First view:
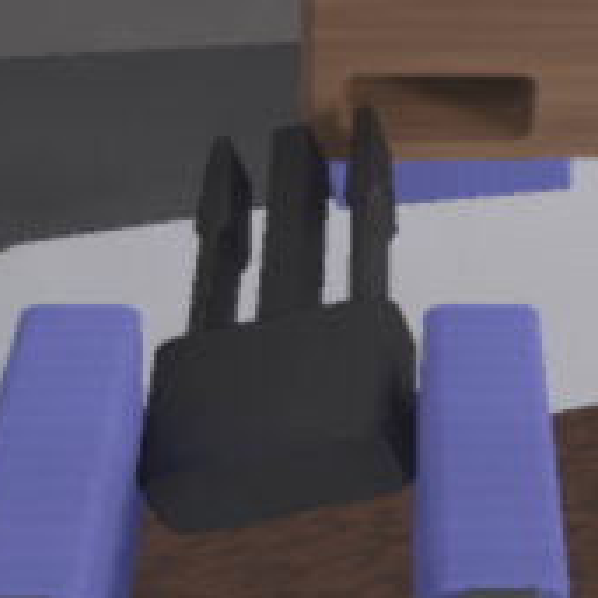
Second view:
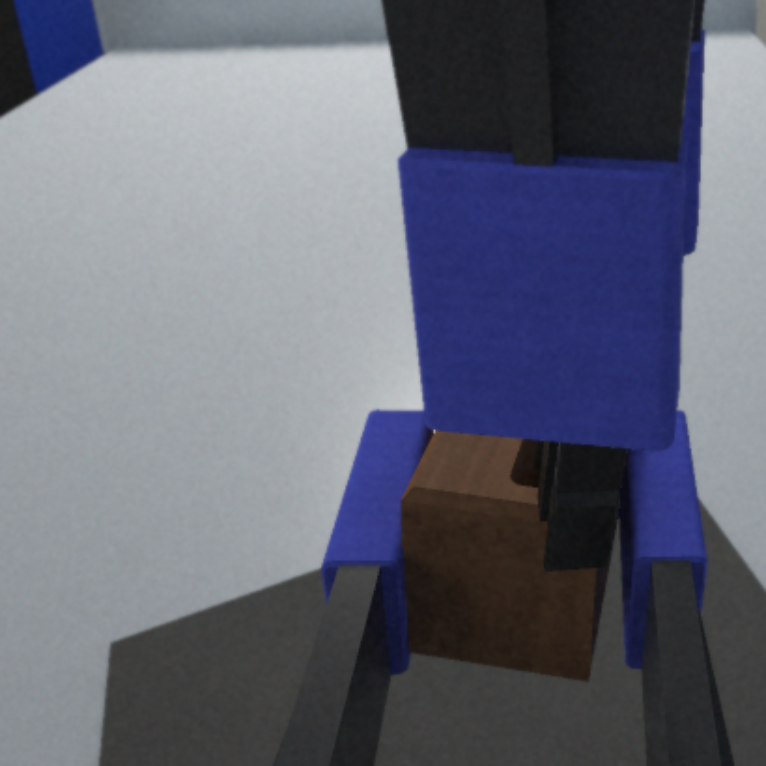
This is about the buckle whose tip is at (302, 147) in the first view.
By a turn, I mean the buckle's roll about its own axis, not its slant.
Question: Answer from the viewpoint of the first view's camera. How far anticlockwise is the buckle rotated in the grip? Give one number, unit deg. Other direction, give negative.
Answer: 18
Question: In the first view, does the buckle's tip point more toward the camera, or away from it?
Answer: away
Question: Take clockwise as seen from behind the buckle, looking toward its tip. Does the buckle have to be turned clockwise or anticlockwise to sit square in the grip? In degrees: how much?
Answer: clockwise, 18°
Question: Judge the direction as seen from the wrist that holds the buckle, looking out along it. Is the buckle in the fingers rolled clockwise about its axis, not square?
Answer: no
